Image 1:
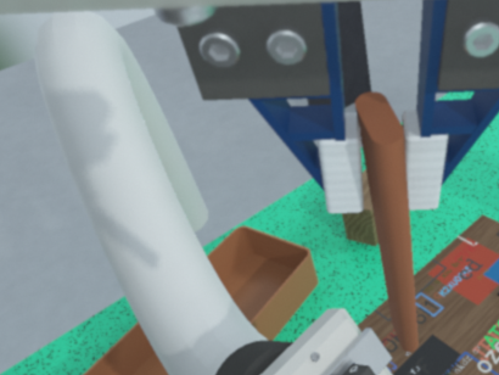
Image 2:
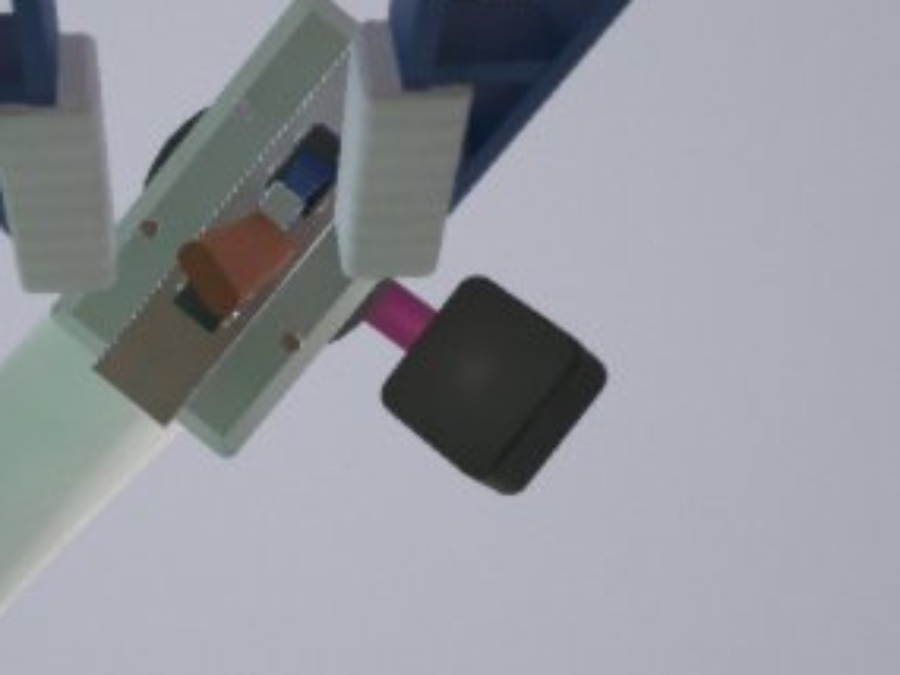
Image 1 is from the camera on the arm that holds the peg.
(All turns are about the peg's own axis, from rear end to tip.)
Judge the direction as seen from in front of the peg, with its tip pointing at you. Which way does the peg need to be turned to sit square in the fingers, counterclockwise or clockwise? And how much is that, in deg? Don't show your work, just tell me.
17° counterclockwise
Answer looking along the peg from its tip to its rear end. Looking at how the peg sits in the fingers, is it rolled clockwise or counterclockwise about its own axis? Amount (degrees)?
17° clockwise
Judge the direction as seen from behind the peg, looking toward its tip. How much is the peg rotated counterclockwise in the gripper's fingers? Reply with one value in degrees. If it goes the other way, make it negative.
17
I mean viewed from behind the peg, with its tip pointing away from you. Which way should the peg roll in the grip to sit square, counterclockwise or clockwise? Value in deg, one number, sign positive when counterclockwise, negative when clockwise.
-17
